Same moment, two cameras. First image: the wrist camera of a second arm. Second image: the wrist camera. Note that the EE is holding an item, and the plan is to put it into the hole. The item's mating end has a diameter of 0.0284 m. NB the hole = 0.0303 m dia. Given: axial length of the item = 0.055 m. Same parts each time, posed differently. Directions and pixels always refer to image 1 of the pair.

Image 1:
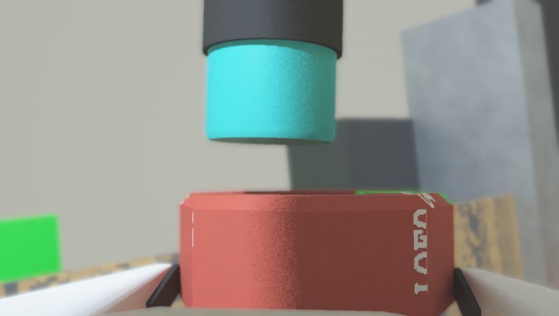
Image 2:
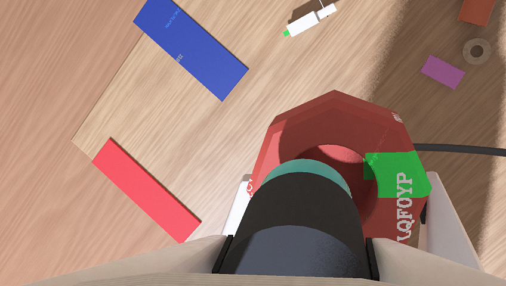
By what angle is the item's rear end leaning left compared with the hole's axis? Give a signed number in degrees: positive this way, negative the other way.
-2
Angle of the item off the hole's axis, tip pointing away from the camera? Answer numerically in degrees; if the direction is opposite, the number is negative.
0
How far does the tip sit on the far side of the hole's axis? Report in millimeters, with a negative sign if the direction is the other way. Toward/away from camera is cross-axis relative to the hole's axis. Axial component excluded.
0.7
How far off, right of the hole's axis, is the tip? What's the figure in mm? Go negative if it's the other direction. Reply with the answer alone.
-7.2
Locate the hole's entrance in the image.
(303, 192)
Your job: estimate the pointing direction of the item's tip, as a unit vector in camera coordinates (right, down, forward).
[-0.02, 1.00, -0.04]
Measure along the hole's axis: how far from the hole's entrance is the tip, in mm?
11.2 mm

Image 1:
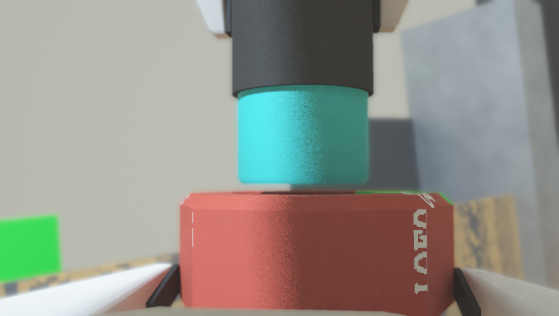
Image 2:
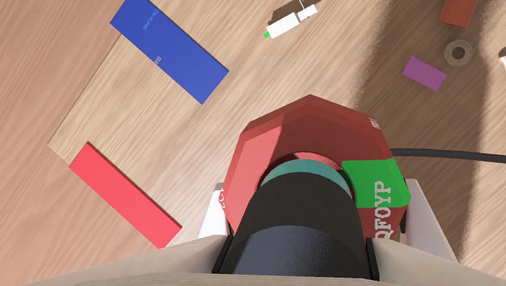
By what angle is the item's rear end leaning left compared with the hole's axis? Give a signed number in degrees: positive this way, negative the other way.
0
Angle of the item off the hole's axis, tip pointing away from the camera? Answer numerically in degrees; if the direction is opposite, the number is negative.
0
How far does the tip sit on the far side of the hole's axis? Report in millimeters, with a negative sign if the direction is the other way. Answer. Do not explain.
0.0
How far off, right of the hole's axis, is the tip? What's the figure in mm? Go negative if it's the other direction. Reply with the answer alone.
0.0
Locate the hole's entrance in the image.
(303, 192)
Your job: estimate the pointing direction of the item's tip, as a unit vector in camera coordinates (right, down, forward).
[0.00, 1.00, -0.05]
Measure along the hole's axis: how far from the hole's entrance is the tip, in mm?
2.0 mm

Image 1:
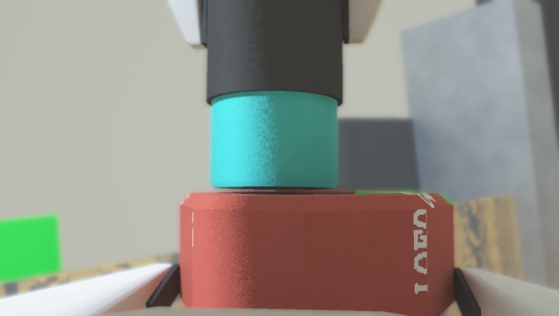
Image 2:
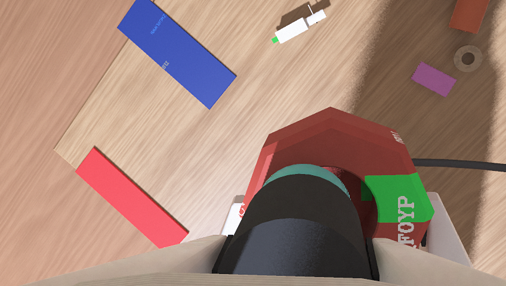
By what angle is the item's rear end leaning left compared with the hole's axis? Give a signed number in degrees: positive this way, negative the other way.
-1
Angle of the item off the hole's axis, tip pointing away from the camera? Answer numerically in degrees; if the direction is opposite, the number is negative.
-3
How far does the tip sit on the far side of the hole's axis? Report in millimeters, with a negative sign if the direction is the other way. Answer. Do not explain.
3.2
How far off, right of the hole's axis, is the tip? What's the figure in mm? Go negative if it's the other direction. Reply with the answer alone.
-6.4
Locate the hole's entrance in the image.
(303, 192)
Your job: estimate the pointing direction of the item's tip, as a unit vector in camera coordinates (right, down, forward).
[-0.01, 1.00, -0.10]
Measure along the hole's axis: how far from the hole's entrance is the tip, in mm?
0.8 mm

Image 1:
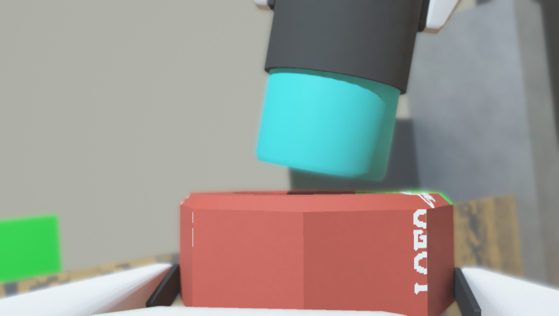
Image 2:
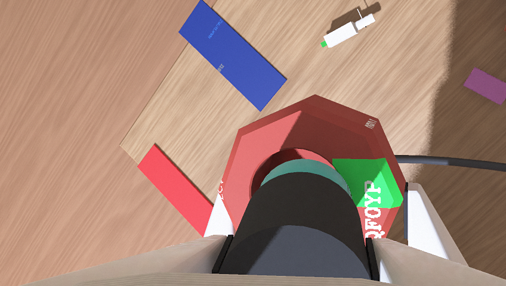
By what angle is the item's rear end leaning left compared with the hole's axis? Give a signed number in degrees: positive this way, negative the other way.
-10
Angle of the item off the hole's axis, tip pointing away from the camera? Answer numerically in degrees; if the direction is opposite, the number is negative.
3
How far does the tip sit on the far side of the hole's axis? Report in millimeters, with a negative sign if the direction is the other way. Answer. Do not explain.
-0.7
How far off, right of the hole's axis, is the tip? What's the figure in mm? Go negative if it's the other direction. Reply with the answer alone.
3.5
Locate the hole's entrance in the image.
(303, 192)
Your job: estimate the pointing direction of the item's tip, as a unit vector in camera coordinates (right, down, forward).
[-0.17, 0.99, 0.01]
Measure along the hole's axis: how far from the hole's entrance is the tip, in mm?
4.9 mm

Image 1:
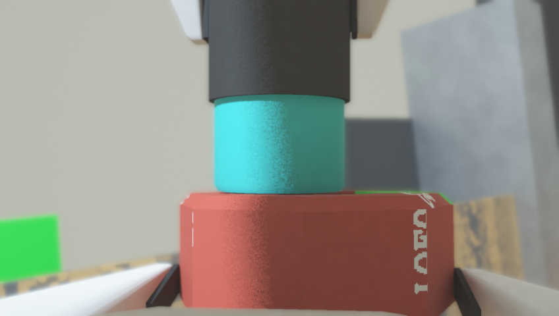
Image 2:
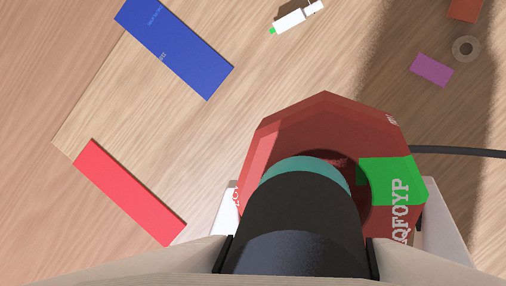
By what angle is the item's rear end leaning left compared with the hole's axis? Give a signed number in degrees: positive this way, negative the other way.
0
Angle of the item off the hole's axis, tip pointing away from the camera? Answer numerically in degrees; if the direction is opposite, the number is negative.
2
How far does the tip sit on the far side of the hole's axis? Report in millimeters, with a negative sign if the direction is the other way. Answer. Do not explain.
0.4
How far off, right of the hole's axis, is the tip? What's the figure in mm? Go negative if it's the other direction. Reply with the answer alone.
-5.2
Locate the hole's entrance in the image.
(303, 192)
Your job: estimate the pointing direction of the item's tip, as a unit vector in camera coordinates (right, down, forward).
[0.00, 1.00, -0.02]
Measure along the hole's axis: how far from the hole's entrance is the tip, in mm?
0.5 mm
